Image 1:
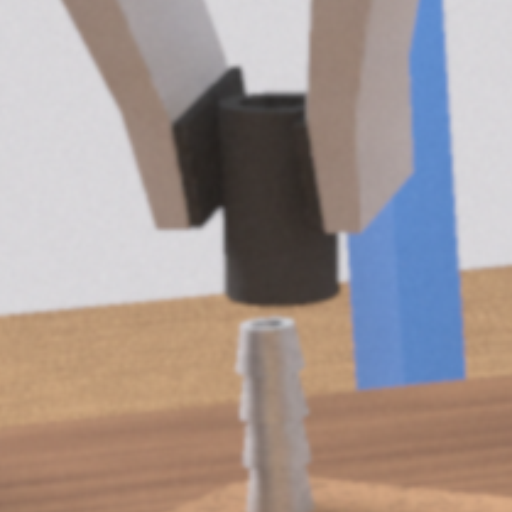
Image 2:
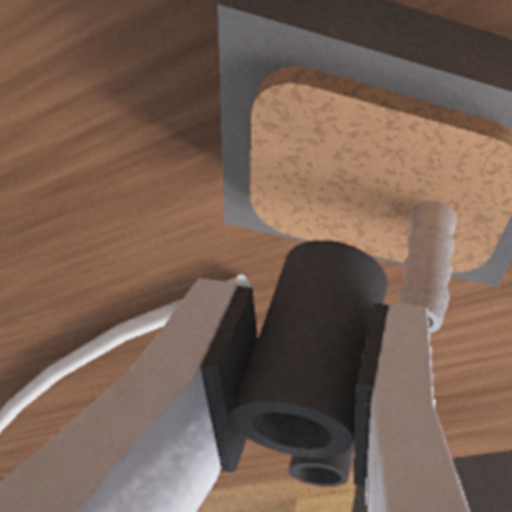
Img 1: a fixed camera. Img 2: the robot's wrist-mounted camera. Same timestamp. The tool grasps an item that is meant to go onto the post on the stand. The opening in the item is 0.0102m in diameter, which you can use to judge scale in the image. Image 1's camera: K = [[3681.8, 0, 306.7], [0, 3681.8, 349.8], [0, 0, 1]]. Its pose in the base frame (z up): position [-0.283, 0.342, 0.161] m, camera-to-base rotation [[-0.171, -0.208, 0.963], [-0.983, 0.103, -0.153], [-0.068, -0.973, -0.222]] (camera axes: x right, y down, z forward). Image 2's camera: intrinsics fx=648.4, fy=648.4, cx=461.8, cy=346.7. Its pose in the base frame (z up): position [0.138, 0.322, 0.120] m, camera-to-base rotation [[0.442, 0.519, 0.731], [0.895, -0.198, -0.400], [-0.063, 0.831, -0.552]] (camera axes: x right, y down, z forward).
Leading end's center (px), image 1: (282, 294)
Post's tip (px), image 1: (267, 323)
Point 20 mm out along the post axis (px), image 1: (257, 185)
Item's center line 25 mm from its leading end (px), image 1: (277, 111)
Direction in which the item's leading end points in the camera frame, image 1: [0.03, 0.97, 0.24]
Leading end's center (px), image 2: (336, 274)
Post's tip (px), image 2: (420, 322)
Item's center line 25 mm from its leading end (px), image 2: (295, 422)
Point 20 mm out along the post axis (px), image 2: (409, 416)
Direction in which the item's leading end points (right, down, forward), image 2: [0.11, -0.83, 0.55]
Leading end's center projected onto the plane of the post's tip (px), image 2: (347, 227)
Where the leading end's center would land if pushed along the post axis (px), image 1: (287, 364)

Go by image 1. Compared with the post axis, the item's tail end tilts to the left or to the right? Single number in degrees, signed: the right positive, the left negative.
2

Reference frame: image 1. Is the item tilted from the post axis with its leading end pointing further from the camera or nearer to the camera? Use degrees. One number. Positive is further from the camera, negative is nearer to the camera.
1

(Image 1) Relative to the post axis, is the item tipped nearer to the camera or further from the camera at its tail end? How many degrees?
Nearer, 1°

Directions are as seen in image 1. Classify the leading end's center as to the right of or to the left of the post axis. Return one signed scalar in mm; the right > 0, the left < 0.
2.3

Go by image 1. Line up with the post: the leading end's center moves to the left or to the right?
Left

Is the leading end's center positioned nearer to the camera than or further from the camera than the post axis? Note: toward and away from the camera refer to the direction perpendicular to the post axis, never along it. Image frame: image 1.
Nearer

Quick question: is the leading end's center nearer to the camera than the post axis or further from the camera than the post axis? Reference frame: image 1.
Nearer

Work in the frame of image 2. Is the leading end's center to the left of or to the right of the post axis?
Left

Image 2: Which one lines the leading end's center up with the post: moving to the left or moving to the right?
Right

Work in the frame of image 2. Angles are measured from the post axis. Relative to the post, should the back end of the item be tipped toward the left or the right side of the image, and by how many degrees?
Toward the right side, 3 degrees
